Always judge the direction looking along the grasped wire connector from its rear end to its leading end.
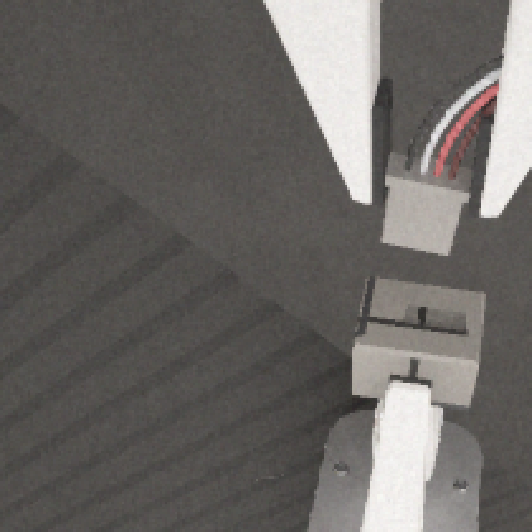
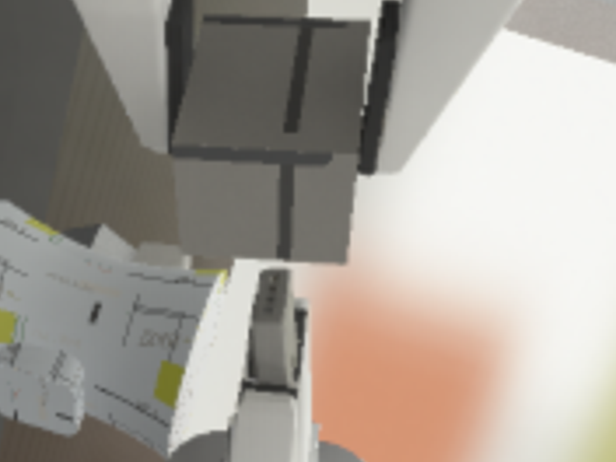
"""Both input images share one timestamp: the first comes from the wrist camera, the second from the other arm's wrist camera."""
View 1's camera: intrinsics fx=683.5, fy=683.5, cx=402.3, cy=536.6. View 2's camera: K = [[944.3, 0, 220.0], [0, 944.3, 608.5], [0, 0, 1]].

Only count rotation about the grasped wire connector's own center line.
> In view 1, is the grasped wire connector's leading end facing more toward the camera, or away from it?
Away
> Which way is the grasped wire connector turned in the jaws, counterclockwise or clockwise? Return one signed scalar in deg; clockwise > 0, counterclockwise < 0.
0.4
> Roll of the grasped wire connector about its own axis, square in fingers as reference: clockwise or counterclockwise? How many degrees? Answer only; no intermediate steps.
0.4 deg clockwise
